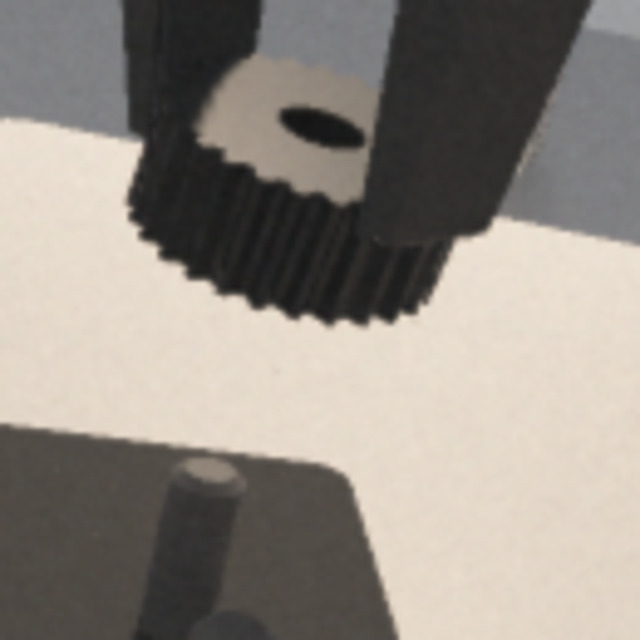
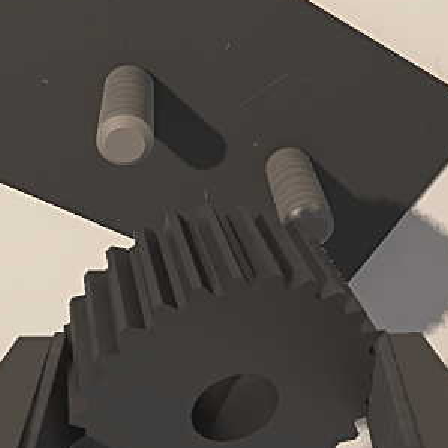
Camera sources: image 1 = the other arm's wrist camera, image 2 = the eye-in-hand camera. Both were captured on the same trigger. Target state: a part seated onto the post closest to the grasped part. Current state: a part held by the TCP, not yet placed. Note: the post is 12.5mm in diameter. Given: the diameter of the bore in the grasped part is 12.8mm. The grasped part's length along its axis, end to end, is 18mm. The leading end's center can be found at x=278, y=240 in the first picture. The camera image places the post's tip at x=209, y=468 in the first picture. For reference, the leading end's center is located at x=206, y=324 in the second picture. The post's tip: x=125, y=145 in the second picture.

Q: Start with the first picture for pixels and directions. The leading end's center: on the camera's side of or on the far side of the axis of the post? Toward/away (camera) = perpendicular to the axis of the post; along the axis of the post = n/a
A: camera's side

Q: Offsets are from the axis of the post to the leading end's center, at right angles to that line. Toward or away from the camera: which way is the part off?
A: Toward the camera

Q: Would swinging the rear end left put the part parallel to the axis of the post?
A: yes

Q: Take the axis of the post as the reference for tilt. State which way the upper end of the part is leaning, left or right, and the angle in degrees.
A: Right, 7.3 degrees

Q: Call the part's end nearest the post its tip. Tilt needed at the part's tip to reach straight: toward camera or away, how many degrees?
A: Toward, 5.9°

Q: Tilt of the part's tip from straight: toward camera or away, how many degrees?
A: Away, 5.9°
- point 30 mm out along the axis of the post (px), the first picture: x=248, y=299
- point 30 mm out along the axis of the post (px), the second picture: x=118, y=225
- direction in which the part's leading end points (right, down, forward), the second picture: [-0.25, -0.44, 0.86]
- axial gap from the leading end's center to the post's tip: 46.1 mm
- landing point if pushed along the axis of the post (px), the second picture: x=192, y=179
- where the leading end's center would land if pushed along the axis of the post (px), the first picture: x=214, y=518
